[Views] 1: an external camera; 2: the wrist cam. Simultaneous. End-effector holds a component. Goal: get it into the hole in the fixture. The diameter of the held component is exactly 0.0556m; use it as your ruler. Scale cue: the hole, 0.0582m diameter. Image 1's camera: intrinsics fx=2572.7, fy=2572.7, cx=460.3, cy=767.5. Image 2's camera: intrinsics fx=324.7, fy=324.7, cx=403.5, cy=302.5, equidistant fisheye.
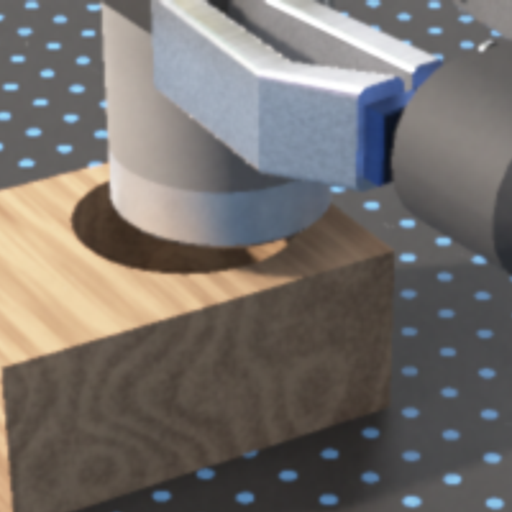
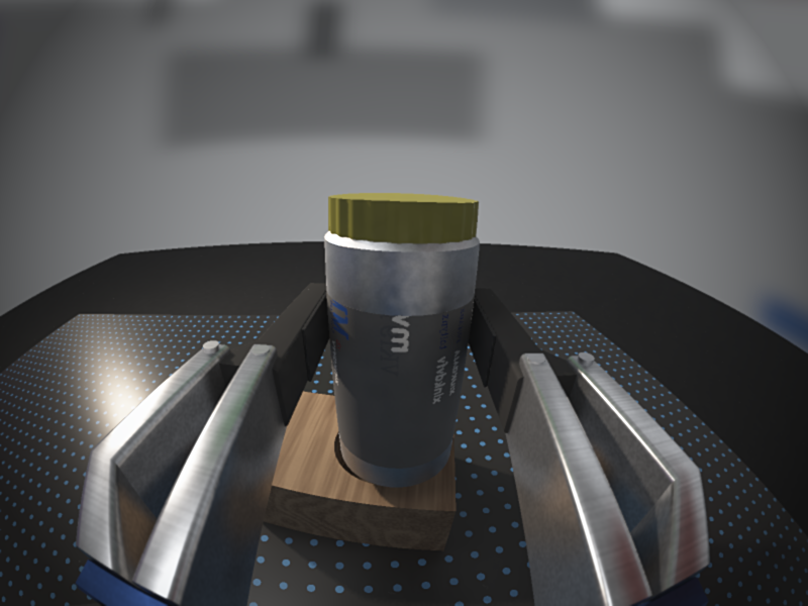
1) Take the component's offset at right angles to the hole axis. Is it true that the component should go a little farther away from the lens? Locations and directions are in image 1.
Yes
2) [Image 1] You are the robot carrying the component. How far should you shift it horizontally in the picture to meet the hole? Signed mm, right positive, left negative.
-9.4 mm
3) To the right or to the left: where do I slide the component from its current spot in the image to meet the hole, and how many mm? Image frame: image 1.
To the left, 9.4 mm
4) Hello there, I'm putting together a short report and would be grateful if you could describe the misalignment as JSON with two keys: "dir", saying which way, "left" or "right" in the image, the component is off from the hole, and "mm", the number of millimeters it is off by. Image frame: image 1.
{"dir": "right", "mm": 9.4}
